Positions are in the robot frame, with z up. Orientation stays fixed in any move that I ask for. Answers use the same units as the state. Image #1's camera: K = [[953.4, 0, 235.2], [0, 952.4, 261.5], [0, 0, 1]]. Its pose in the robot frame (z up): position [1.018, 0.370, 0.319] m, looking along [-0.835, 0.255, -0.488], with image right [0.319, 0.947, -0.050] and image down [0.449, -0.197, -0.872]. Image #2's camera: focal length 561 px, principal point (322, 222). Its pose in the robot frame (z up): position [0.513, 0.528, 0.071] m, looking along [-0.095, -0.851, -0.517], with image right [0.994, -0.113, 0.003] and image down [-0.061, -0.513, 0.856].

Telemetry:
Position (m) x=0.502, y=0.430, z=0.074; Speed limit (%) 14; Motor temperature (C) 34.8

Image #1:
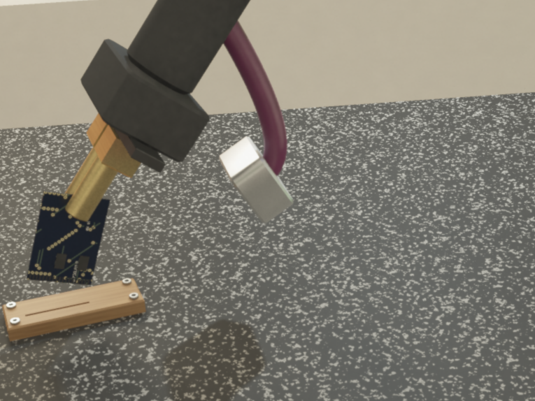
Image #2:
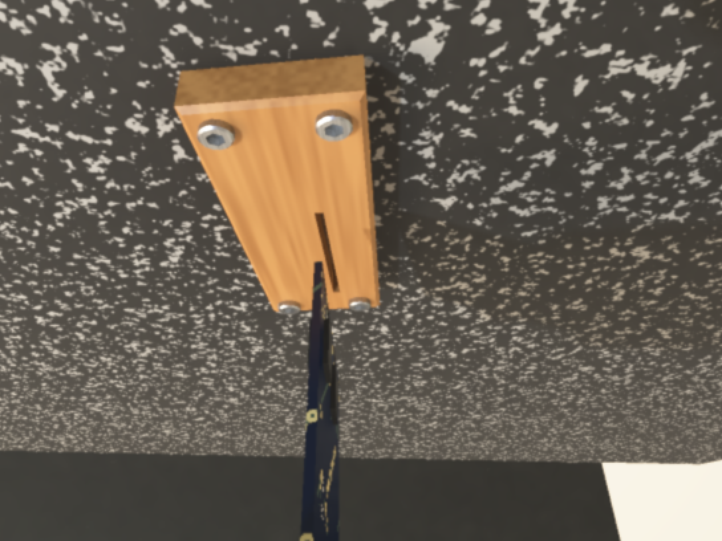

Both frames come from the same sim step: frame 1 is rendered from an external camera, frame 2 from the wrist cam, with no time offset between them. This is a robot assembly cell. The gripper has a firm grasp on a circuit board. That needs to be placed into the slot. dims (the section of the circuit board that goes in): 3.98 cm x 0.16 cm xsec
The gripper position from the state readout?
x=0.502, y=0.430, z=0.074
